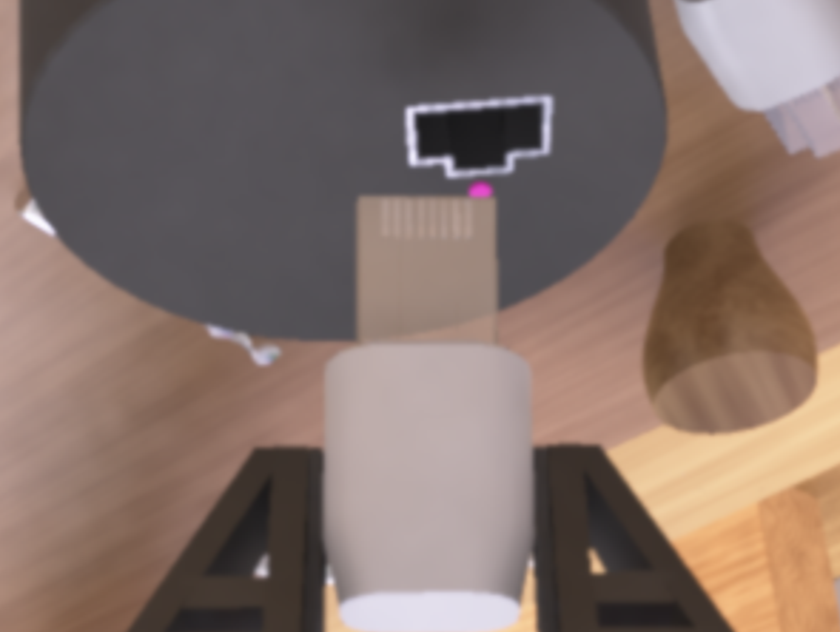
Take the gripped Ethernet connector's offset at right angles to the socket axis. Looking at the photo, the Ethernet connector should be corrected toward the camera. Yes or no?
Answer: No
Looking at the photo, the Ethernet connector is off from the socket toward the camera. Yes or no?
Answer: Yes
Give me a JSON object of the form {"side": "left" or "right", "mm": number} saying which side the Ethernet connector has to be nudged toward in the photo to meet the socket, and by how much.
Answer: {"side": "right", "mm": 5}
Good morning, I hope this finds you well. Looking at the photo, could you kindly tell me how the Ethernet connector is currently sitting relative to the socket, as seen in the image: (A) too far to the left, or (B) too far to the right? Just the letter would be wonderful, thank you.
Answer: A
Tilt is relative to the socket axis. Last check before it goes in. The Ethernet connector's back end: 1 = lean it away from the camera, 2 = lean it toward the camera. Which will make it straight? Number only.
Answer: 2
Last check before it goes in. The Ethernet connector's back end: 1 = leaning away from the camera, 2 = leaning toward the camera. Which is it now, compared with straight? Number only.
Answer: 1
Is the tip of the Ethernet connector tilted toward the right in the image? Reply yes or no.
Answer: yes
